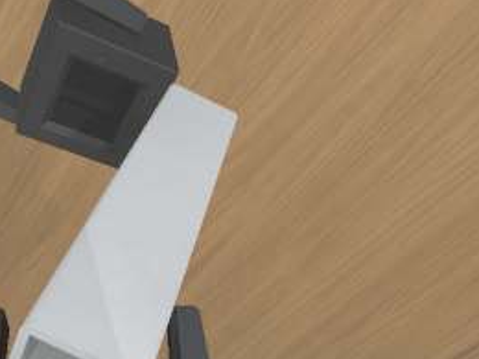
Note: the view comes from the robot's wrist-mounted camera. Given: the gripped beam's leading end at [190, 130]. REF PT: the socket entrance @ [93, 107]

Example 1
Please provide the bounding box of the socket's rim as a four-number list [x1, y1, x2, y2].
[48, 62, 140, 147]

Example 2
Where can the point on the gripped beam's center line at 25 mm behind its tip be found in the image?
[171, 169]

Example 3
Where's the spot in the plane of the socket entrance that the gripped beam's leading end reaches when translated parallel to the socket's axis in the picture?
[183, 103]

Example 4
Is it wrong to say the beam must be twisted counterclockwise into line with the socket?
Yes

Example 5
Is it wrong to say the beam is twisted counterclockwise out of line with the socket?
No

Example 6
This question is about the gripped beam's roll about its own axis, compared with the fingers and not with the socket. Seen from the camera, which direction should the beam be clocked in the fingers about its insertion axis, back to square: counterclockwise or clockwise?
counterclockwise

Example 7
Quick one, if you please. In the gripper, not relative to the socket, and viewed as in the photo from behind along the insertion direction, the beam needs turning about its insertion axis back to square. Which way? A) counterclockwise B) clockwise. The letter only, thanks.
A

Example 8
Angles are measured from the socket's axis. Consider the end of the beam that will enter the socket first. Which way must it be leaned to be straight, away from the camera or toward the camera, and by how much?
Toward the camera, 12°

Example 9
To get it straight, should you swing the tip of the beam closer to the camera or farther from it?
closer

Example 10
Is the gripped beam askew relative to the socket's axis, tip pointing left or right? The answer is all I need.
Right

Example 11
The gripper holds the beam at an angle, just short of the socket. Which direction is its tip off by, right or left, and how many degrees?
Right, 16 degrees
